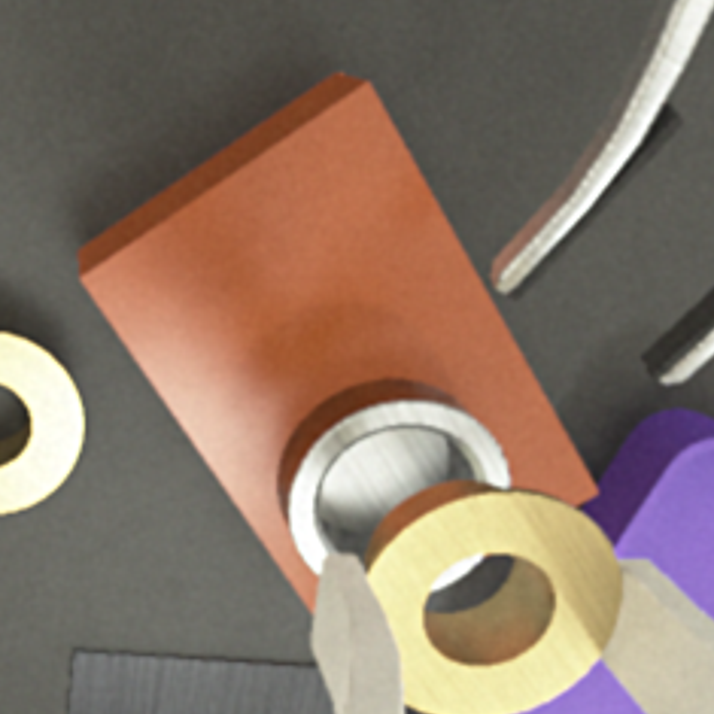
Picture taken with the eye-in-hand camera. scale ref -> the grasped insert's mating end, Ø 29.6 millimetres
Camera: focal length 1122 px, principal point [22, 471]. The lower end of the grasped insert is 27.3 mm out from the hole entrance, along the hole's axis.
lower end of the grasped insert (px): [453, 561]
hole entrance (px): [399, 504]
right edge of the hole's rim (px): [479, 505]
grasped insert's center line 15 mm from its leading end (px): [485, 606]
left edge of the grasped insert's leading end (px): [364, 560]
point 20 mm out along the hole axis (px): [432, 553]
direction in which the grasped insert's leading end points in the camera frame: [0.03, -0.39, 0.92]
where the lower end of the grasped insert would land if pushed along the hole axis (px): [405, 494]
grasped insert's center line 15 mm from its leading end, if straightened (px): [485, 606]
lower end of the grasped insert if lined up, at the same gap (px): [446, 573]
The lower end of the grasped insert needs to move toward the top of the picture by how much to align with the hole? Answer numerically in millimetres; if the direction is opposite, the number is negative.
-2.3
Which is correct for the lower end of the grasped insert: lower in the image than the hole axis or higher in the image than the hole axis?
higher
